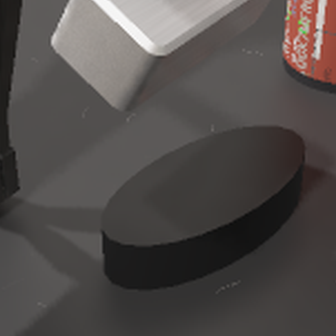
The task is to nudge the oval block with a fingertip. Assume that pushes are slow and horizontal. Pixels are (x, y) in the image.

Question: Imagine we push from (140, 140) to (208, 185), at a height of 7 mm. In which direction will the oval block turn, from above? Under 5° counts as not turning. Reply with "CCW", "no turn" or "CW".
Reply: CW

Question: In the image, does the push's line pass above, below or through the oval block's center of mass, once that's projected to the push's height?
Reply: Above it

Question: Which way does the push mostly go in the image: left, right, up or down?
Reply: right
